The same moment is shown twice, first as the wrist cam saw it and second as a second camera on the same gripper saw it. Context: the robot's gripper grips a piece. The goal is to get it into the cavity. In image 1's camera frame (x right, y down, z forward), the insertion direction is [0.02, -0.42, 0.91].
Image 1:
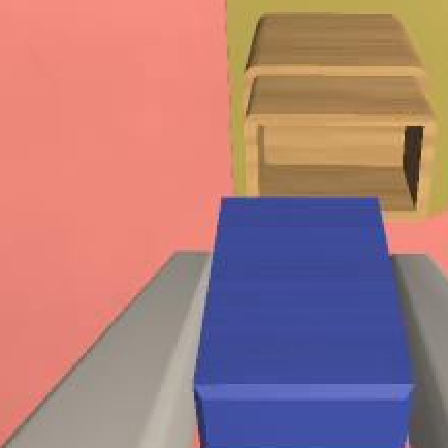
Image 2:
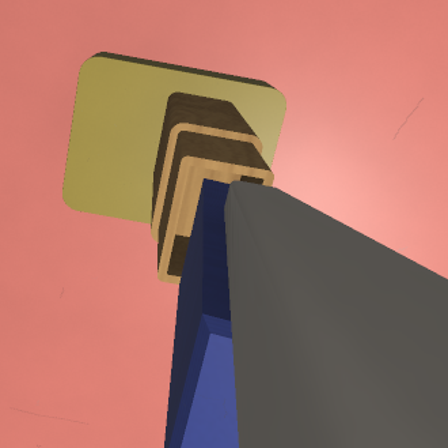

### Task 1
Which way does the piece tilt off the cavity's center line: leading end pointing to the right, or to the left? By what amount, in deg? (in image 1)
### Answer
1 degree left
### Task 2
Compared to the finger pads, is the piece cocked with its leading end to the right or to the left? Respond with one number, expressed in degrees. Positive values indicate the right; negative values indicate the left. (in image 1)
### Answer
-1
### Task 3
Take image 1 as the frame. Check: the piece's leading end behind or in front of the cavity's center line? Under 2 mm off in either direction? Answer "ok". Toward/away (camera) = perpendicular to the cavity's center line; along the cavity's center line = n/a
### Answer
ok
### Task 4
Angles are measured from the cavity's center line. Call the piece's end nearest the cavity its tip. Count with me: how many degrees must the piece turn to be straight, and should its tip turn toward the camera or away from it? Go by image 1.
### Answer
6 degrees, away from the camera.
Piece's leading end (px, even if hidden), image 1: (299, 224)
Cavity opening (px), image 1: (338, 169)
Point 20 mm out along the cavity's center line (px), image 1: (345, 239)
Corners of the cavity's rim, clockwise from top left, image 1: (257, 124), (423, 126), (415, 212), (259, 210)
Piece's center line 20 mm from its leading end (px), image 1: (301, 331)
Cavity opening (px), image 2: (213, 228)
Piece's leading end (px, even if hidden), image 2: (222, 237)
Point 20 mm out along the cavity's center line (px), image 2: (229, 293)
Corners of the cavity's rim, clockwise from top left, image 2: (189, 165), (264, 178), (236, 286), (166, 274)
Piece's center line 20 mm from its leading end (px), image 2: (228, 326)
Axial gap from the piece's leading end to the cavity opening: 13.9 mm
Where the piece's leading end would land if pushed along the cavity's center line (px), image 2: (212, 200)
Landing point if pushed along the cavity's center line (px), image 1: (300, 178)
